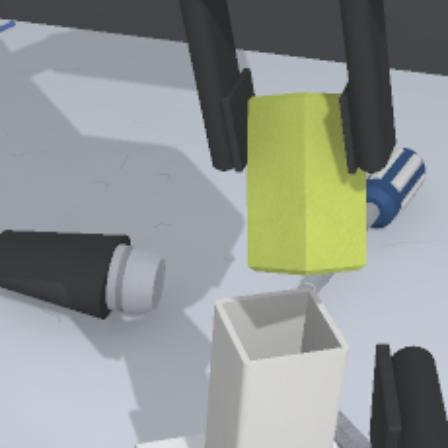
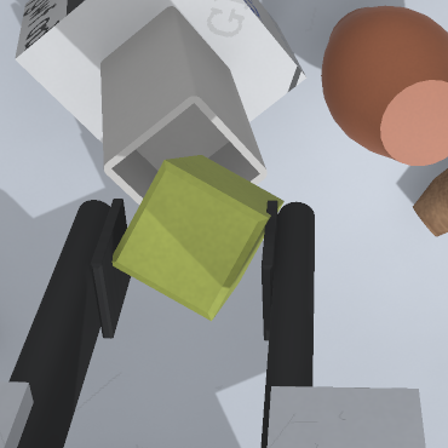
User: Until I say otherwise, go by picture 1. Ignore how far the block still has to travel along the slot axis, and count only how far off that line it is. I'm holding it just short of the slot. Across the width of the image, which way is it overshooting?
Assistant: To the right.
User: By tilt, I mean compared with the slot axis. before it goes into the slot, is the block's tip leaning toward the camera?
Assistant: yes
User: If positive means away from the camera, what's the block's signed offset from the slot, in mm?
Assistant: -2.3 mm
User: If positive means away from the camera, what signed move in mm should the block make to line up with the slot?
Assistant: +2.3 mm
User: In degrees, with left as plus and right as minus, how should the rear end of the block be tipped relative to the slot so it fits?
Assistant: -7°
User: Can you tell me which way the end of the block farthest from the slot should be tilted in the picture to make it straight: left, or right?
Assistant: Right
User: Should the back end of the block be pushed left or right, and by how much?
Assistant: Right, 7°
